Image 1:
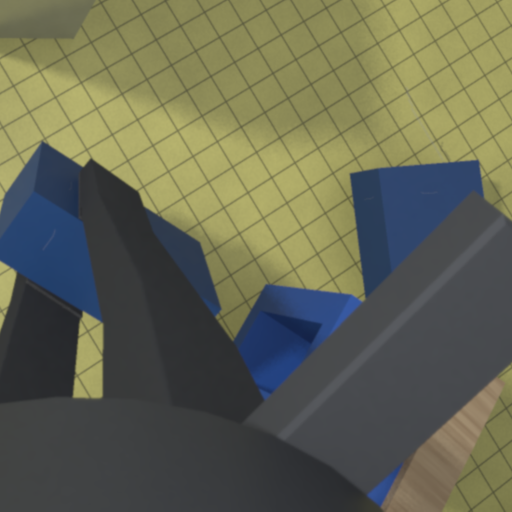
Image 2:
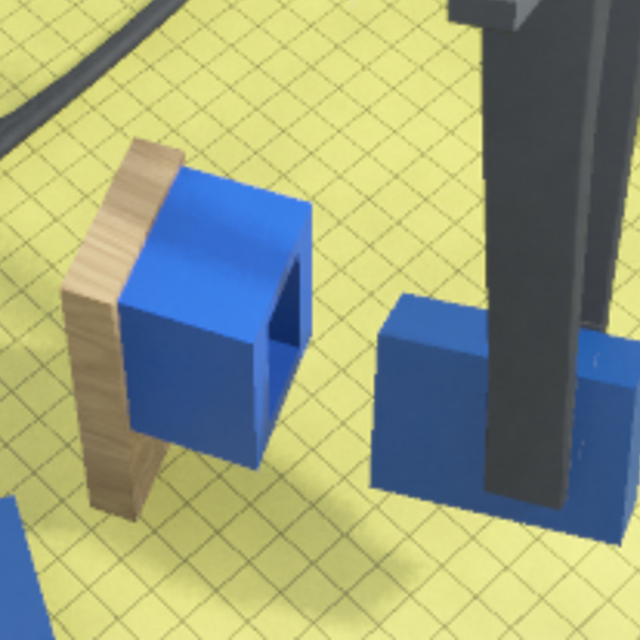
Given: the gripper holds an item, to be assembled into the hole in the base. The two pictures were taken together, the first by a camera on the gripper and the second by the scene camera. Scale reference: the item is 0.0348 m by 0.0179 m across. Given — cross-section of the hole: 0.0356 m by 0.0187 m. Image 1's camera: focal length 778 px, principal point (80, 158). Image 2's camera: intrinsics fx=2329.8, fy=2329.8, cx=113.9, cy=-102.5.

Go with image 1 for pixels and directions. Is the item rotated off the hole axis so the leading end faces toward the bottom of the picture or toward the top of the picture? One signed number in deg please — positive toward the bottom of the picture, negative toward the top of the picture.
-1
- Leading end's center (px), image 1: (188, 299)

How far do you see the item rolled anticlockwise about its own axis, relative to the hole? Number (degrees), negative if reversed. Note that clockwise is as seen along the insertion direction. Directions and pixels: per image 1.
-26
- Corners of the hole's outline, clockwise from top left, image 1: (260, 310), (322, 323), (281, 399), (225, 372)
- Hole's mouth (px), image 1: (269, 350)
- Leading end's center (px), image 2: (385, 389)
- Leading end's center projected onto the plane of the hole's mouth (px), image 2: (284, 358)
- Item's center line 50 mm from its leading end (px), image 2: (636, 444)
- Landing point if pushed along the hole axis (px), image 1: (258, 345)

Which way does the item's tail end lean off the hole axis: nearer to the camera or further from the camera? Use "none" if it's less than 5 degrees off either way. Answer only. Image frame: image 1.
Nearer

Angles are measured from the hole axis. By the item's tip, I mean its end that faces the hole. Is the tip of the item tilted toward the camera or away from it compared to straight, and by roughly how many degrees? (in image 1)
Away from the camera, 6°
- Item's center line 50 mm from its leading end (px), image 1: (17, 193)

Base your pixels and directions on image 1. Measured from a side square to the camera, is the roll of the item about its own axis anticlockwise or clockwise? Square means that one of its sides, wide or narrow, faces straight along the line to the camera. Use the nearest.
Clockwise
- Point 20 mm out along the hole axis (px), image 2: (379, 366)
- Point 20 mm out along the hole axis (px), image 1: (201, 305)
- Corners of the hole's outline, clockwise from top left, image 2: (299, 249), (299, 348), (269, 422), (267, 325)

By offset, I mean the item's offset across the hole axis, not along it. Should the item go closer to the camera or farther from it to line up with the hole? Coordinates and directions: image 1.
Closer

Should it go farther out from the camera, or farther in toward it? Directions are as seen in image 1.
Farther in toward the camera, 7.3 mm.
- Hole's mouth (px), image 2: (284, 337)
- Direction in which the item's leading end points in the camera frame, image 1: [0.83, 0.53, 0.18]

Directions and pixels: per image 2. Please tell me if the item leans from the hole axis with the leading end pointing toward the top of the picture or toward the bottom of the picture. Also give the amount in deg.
Down, 5 degrees
